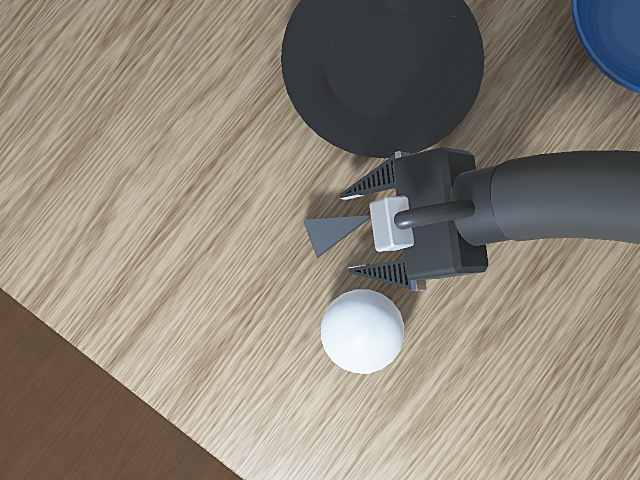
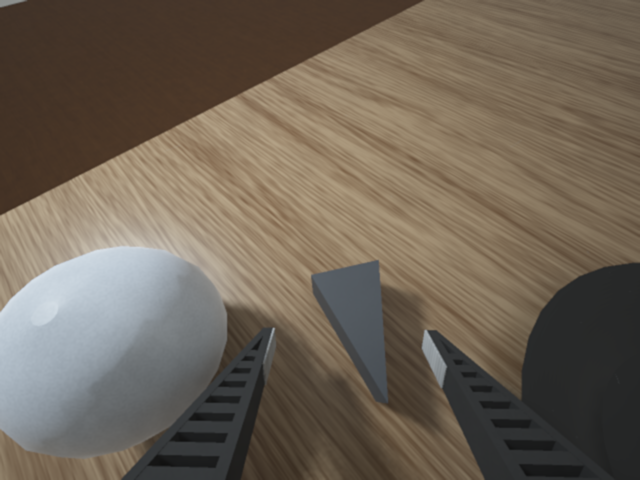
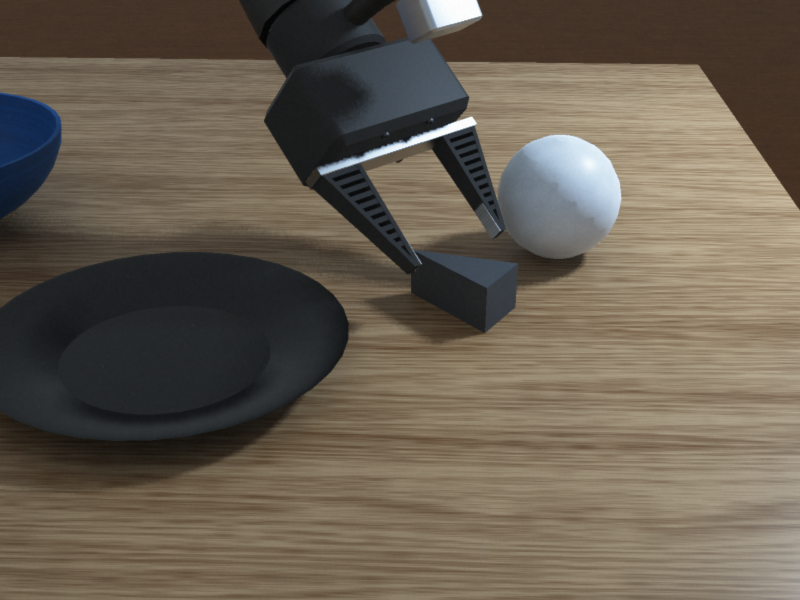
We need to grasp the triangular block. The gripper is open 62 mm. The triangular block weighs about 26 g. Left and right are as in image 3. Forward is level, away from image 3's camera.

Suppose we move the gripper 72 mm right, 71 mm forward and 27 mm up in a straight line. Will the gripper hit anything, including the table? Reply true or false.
true
